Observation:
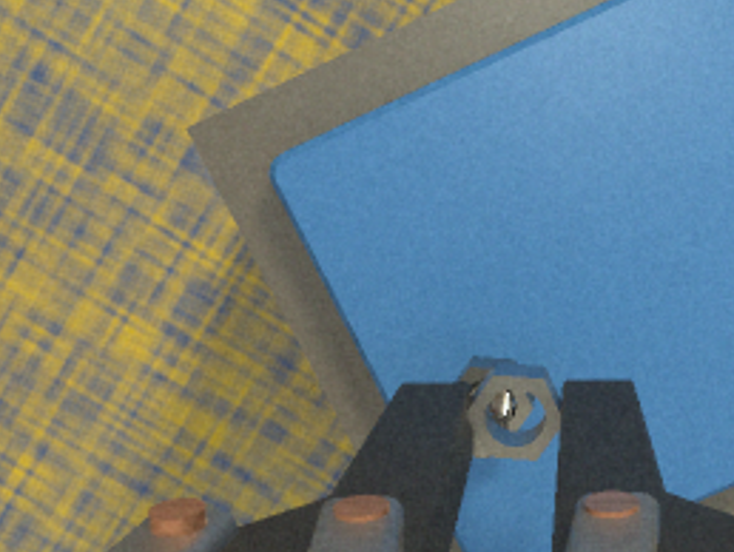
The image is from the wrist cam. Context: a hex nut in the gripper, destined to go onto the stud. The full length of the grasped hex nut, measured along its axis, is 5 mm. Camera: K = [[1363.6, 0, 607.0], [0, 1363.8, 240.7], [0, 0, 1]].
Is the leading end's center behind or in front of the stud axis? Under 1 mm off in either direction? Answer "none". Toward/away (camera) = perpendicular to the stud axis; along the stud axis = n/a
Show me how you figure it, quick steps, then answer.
Leading end at [517, 403], stud at [481, 435]
Gap along the axis ≈ 2.1 mm
Pushed straight on, it lands at [518, 397]
Its miss has a component of 44.0 px toward the viewer
Scale that way ≈ 8.15 px/mm
Offset = 44.0 / 8.15 = 5.4 mm
Final answer: in front

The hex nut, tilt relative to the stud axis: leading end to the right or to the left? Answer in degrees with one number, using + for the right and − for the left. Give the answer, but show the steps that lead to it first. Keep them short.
Leading end at [517, 403]
10 mm back along its center line: [512, 433]
If it were straight, that would be at [512, 432]
The difference has a component of 0.1 px to the right
At about 9.26 px/mm, that's 0.1 / 9.26 = 0.0 mm
Its tail end leans asin(0.0 / 10) = 0° that way
Final answer: 0

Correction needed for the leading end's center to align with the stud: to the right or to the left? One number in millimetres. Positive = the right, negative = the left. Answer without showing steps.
-3.3

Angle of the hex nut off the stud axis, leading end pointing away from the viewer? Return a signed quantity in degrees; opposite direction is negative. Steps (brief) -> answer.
If it were straight, the hex nut would be seen about 19° from end-on
It's seen about 19° from end-on
Its tail end leans 19 - 19 = 0°
Final answer: 0
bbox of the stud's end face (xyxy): [457, 412, 506, 458]
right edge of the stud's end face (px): [506, 440]
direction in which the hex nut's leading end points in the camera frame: [-0.01, -0.20, 0.98]
